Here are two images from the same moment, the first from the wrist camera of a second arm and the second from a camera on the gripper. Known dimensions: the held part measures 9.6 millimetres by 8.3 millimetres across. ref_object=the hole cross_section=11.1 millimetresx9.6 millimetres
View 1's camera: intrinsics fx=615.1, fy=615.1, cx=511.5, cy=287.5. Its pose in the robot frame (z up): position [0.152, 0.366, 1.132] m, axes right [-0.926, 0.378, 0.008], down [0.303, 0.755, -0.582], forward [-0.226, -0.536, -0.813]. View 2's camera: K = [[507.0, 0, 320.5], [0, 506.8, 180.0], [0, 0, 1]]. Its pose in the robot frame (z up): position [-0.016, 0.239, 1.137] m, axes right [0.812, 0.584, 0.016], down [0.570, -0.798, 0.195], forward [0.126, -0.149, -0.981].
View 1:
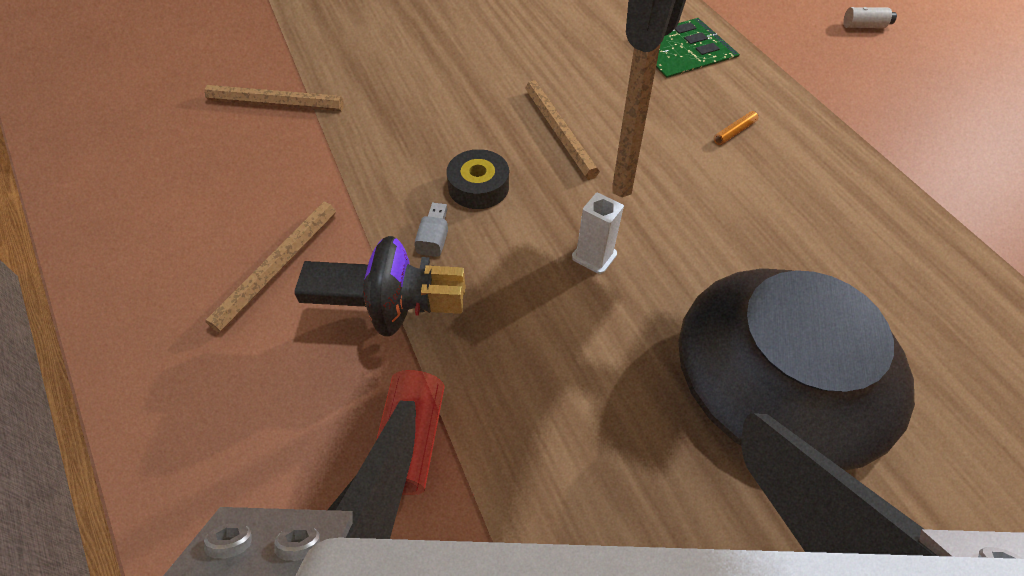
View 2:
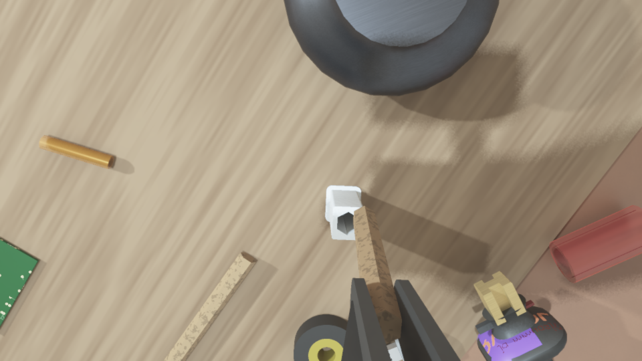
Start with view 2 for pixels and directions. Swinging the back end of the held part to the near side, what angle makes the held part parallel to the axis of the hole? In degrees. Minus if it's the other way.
+2
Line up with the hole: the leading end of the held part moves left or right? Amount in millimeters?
7.4 mm left
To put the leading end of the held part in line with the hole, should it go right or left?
Left
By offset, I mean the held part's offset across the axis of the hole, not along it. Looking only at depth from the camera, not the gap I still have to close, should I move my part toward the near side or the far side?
Toward the far side.
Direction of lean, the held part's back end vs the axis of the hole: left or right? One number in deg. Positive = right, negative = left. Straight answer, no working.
-3
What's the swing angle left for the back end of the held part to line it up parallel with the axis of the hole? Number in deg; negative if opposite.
-3
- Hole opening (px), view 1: [603, 207]
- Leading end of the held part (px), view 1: [621, 190]
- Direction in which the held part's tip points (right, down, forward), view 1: [0.01, 0.63, 0.78]
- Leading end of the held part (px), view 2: [363, 216]
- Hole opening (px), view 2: [347, 223]
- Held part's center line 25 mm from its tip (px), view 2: [367, 238]
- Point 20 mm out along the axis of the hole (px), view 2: [351, 236]
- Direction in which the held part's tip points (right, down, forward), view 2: [0.03, -0.24, 0.97]
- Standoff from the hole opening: 20.6 mm
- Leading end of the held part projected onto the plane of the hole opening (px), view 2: [359, 204]
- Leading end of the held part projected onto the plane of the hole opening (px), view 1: [615, 221]
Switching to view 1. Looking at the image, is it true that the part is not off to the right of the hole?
No
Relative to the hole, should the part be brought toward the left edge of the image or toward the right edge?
It should be brought toward the left edge.
